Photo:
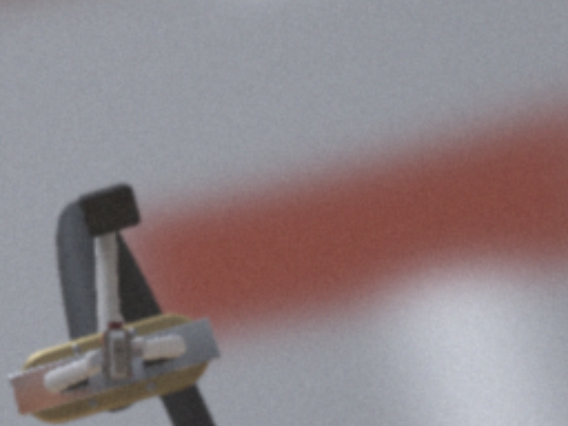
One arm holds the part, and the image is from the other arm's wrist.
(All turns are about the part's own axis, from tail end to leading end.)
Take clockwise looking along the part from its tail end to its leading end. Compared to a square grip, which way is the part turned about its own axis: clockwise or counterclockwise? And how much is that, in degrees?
Counterclockwise, 15°

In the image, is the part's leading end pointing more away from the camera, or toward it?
Toward

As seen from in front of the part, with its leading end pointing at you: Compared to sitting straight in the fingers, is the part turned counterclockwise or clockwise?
Clockwise
